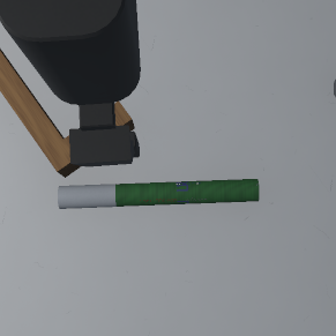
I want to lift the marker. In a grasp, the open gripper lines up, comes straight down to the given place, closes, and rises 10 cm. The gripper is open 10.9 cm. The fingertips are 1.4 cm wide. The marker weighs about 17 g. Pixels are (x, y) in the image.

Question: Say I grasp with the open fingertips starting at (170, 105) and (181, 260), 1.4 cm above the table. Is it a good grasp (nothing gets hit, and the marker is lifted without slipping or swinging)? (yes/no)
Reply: no
